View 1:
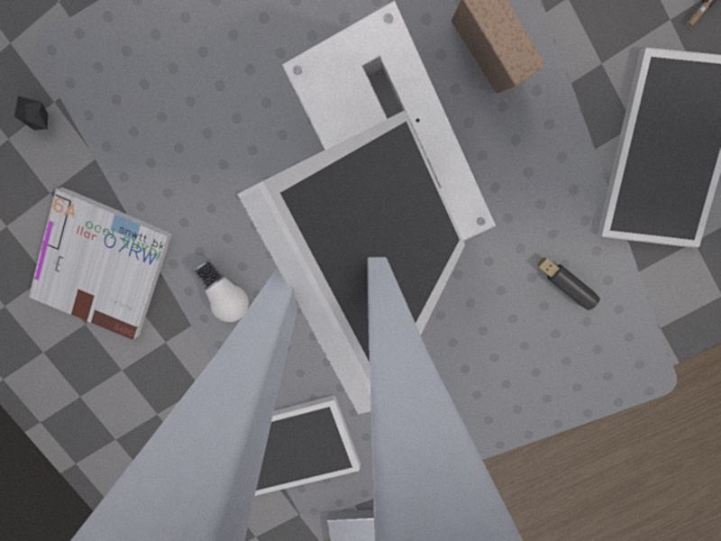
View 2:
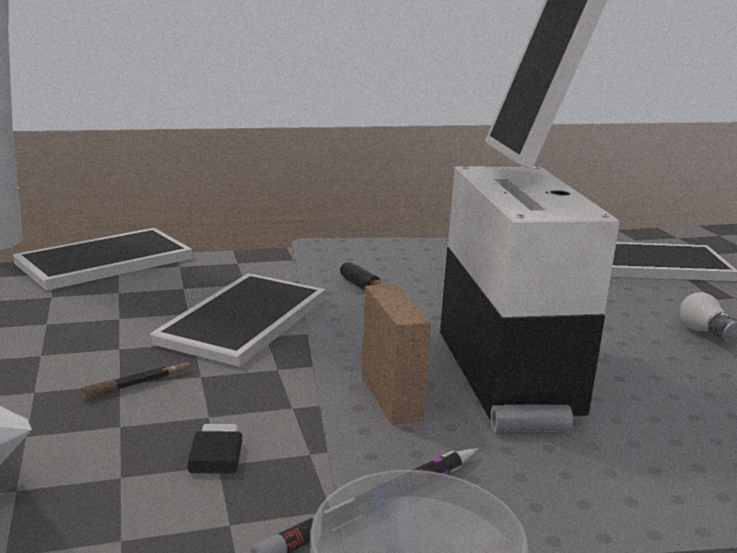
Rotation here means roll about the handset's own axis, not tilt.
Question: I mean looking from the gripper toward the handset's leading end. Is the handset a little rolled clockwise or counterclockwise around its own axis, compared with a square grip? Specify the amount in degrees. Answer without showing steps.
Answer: Counterclockwise, 28°

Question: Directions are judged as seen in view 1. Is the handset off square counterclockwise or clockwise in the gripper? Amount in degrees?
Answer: Counterclockwise, 28°
